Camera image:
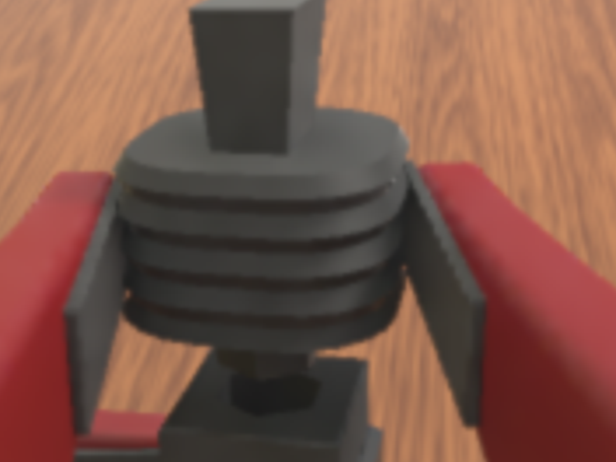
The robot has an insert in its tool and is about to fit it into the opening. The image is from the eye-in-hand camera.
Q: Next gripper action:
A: It's lined up and straight, so slide it straight in.
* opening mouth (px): x=269, y=390
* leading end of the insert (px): x=269, y=357
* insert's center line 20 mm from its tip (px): x=265, y=160
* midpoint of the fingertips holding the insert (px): x=265, y=209
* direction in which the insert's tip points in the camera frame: [0.03, 0.95, 0.32]
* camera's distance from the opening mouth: 11.3 cm
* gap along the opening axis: 3.5 mm
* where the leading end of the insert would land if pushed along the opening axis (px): x=269, y=389
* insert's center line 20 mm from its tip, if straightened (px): x=265, y=160
